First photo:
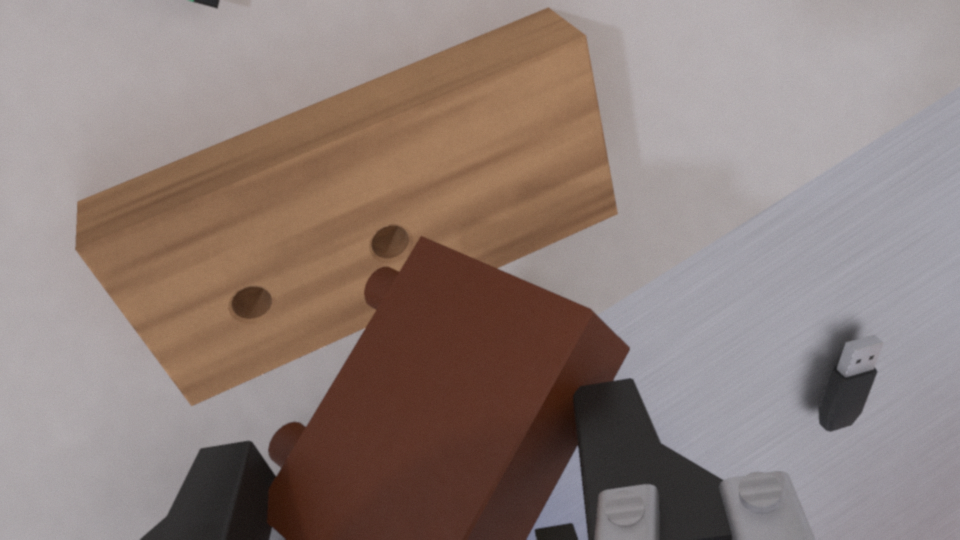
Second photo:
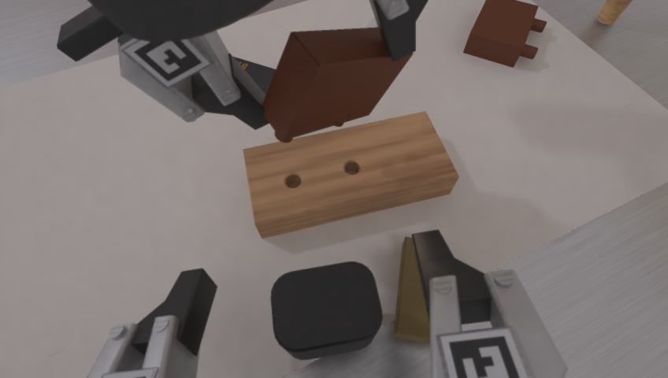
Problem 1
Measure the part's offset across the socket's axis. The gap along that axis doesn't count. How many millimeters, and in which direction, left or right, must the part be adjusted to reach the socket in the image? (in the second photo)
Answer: 3.7 mm, right
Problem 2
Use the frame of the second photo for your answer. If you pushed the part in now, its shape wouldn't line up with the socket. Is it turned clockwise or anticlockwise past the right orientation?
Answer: It's turned anticlockwise past it.
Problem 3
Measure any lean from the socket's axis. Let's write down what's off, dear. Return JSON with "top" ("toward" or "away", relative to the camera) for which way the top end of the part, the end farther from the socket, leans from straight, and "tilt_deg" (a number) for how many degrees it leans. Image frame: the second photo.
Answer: {"top": "away", "tilt_deg": 3.6}
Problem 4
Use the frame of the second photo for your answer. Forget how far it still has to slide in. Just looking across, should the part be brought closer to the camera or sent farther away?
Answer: closer
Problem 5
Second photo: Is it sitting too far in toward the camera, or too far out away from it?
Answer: Too far out away from it
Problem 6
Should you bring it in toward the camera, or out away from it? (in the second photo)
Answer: In toward the camera
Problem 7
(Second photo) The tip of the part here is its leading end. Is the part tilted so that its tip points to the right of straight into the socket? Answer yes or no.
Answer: no
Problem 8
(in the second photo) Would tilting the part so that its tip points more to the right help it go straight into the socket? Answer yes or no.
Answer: yes
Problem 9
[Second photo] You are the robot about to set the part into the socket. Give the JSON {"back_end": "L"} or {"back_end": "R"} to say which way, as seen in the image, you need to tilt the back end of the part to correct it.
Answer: {"back_end": "L"}
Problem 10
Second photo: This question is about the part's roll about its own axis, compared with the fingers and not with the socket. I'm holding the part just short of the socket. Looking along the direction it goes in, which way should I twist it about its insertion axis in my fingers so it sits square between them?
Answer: Clockwise
